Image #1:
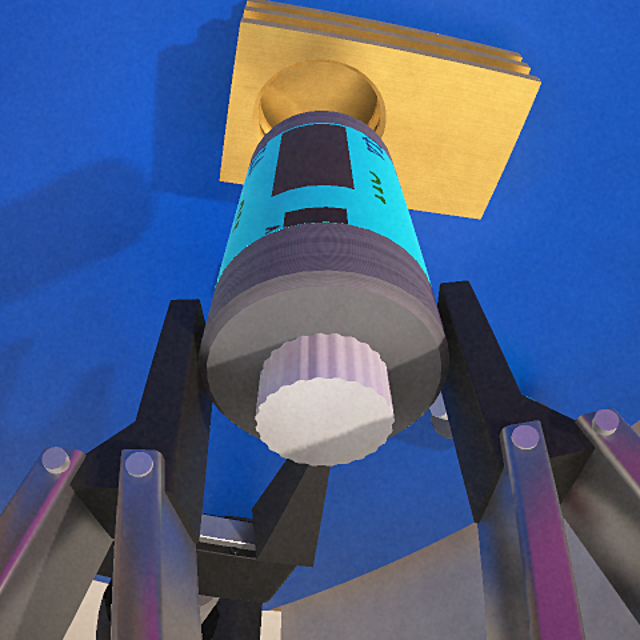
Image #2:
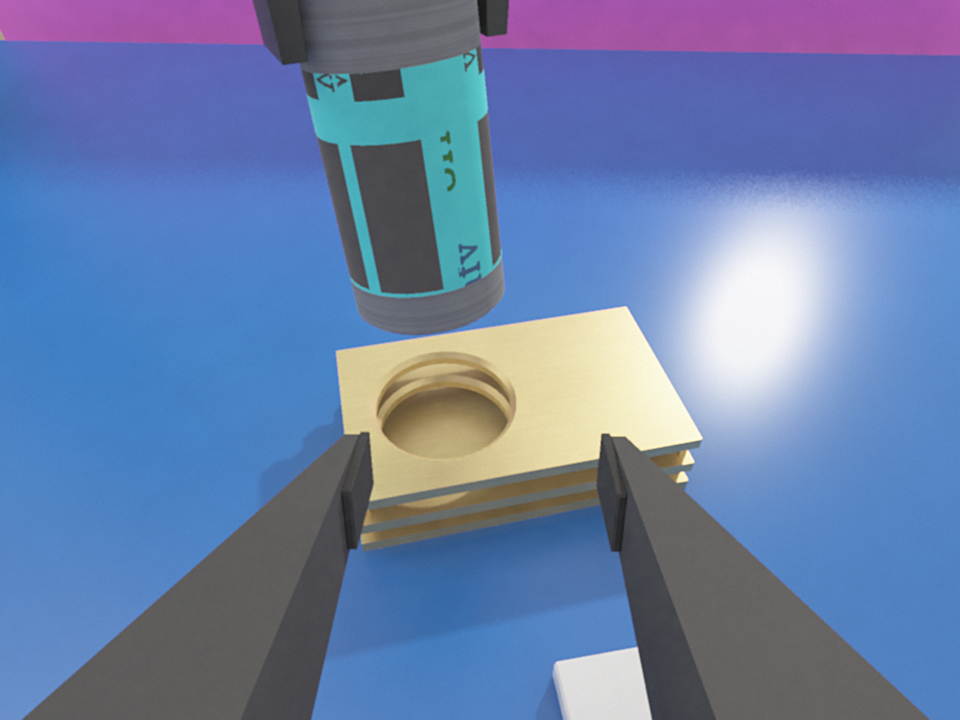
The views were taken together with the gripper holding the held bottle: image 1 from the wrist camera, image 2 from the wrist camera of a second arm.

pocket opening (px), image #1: (319, 120)
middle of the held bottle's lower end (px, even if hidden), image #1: (321, 178)
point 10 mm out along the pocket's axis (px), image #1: (319, 133)
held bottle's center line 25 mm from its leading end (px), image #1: (321, 211)
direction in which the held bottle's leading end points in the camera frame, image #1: [0.01, -0.41, 0.91]
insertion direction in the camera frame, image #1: [-0.01, -0.59, 0.81]
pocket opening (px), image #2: (443, 401)
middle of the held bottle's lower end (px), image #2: (431, 299)
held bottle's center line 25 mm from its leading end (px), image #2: (420, 232)
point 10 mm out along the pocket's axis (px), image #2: (442, 384)
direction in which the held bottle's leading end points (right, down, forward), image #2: [0.10, 0.83, 0.55]
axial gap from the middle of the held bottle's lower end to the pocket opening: 48.0 mm
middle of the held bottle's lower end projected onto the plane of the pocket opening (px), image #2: (438, 393)
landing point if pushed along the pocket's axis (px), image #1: (318, 111)
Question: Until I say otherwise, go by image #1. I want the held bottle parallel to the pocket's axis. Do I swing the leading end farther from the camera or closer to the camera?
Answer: closer
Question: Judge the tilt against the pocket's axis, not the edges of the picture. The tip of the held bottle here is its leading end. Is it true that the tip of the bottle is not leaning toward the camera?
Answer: Yes
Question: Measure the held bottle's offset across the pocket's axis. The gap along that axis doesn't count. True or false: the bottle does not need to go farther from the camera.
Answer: False
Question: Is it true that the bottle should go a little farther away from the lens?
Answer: Yes
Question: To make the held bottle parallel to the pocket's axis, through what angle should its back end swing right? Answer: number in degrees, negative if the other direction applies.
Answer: 0
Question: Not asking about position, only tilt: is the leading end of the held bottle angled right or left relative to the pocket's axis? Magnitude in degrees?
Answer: 0°
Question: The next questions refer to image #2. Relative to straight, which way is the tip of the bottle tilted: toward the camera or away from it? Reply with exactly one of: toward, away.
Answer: toward
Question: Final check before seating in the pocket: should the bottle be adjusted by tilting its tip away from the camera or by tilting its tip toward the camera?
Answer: It should be adjusted by tilting its tip 11° away from the camera.
